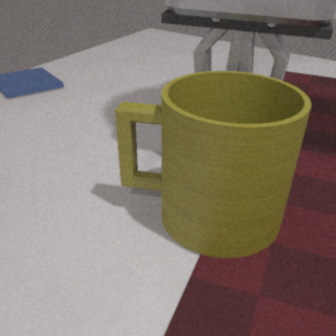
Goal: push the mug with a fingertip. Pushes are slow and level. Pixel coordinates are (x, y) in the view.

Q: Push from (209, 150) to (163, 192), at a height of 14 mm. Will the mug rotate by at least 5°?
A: Yes
